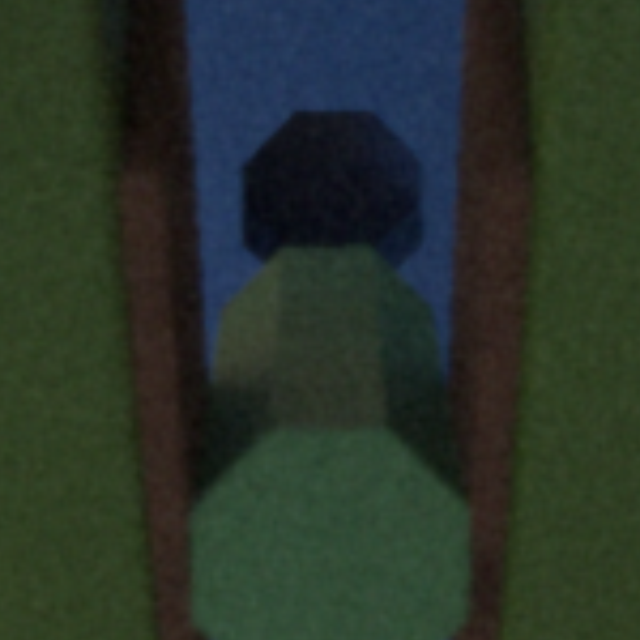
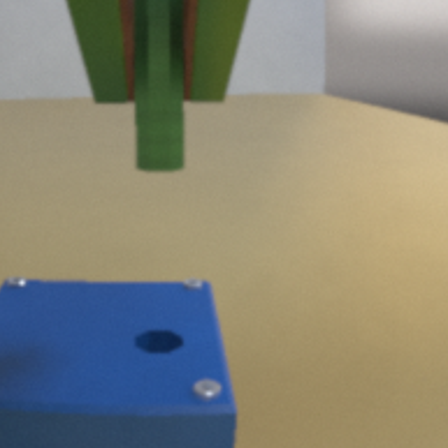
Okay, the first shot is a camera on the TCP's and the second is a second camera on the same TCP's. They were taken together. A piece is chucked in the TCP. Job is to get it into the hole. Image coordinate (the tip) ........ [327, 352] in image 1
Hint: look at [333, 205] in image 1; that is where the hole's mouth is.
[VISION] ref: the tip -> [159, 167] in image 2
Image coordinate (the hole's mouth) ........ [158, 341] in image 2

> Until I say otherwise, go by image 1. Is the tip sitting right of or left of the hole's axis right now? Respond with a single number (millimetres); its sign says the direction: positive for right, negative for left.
-0.4
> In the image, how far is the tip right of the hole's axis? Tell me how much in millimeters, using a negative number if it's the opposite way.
-0.4
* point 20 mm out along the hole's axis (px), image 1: [334, 266]
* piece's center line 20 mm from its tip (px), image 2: [159, 71]
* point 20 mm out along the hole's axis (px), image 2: [158, 262]
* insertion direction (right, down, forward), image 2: [0.01, 0.99, 0.13]
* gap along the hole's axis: 41.5 mm
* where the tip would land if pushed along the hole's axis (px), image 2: [160, 341]
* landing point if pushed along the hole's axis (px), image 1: [326, 205]
